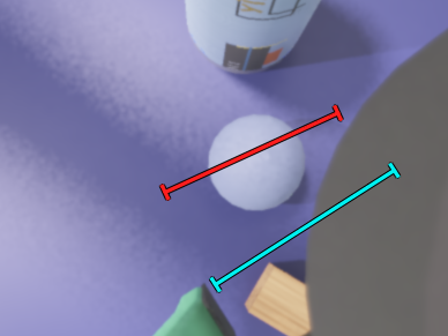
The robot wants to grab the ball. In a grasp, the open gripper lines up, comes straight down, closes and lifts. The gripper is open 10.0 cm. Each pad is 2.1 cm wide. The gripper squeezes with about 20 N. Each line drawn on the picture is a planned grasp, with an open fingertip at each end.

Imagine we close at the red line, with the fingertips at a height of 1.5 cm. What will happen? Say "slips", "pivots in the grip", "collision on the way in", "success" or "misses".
success
